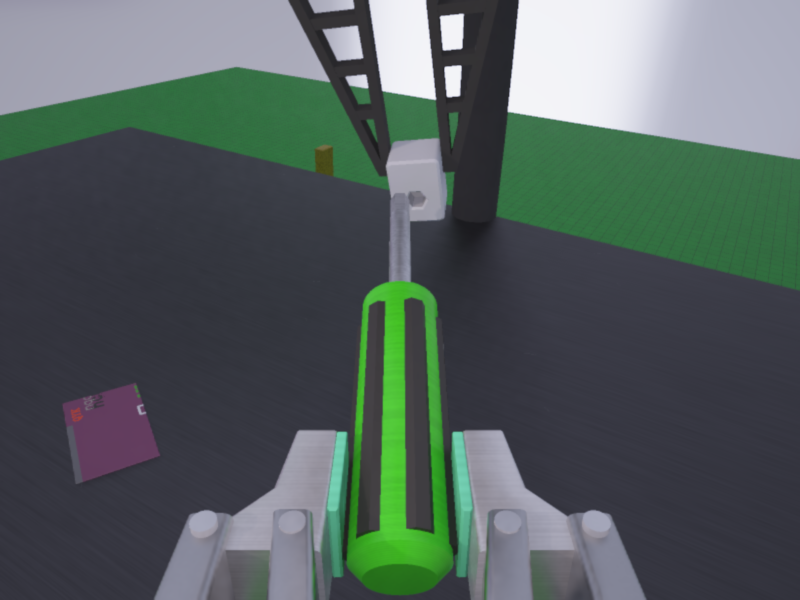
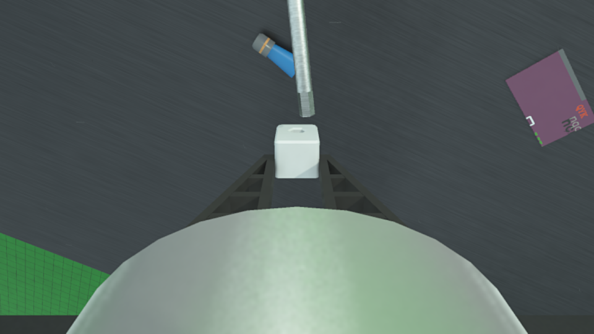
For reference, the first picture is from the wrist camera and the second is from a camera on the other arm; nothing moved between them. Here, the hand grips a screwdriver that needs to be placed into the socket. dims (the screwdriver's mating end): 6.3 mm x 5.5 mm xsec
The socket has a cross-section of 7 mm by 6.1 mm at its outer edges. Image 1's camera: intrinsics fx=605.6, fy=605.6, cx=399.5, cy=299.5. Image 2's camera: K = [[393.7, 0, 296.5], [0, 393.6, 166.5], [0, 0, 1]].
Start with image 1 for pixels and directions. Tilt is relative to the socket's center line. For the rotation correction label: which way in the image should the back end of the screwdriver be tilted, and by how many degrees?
Left, 7°

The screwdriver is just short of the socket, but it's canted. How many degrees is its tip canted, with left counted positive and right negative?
+7°

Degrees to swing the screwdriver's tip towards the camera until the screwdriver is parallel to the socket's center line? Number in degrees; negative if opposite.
-1

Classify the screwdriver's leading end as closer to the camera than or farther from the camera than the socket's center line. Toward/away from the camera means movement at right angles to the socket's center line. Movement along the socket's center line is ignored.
Closer

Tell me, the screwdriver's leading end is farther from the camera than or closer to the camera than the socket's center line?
Closer

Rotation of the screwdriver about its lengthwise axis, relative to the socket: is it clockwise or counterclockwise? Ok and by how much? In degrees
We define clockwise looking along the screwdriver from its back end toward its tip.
8 degrees clockwise

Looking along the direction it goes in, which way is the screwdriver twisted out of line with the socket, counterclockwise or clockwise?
It's twisted 8° clockwise out of line.
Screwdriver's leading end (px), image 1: [400, 199]
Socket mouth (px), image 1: [416, 200]
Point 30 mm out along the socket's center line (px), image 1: [406, 251]
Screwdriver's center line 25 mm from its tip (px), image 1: [400, 245]
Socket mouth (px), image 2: [297, 130]
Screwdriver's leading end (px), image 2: [307, 115]
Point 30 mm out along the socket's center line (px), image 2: [297, 58]
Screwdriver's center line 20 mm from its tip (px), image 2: [302, 65]
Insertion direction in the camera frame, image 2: [0.00, 0.92, 0.38]
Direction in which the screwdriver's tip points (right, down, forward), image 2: [0.11, 0.94, 0.33]
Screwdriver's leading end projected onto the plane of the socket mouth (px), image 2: [307, 134]
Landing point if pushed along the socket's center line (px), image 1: [402, 187]
